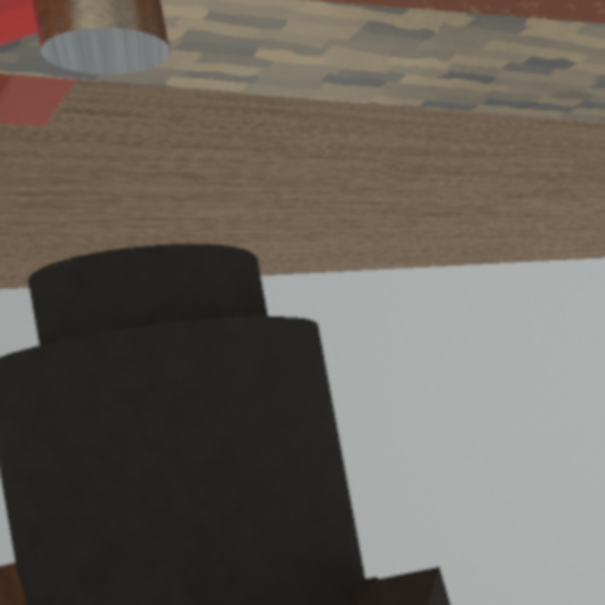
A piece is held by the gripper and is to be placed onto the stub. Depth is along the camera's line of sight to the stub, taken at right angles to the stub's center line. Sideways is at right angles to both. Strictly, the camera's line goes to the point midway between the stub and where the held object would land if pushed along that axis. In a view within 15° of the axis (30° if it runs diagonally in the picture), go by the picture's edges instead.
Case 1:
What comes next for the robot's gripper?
It's lined up and straight, so push it straight on.
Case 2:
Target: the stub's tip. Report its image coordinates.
[107, 52]
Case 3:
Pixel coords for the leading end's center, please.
[148, 268]
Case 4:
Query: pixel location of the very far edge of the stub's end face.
[112, 74]
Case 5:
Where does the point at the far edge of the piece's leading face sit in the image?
[151, 288]
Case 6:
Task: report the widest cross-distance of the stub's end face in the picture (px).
129
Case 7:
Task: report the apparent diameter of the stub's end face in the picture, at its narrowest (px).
46
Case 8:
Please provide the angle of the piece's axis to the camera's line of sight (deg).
78
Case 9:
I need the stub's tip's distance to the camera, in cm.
12.6 cm
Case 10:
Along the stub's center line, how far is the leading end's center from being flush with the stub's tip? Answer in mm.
24.0 mm
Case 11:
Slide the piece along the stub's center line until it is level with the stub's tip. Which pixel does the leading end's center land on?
[107, 52]
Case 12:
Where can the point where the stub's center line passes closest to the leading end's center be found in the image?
[148, 268]
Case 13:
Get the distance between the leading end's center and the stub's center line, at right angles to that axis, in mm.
0.1
